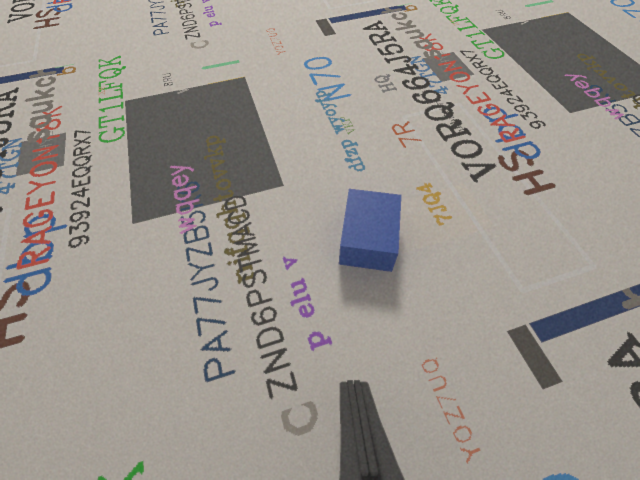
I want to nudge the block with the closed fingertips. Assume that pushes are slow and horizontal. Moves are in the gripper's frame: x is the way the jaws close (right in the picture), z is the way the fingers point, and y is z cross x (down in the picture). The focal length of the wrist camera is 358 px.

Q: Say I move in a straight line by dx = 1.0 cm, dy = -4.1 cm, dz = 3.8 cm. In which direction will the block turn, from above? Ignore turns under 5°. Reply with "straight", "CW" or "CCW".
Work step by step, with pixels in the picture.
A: The push goes from [353, 390] to [369, 241].
In the picture, it goes mostly up.
The center of mass is at [370, 229].
The push's line passes through the center of mass.
Pushing up, through the center of mass, slides it with almost no turn.
Answer: straight
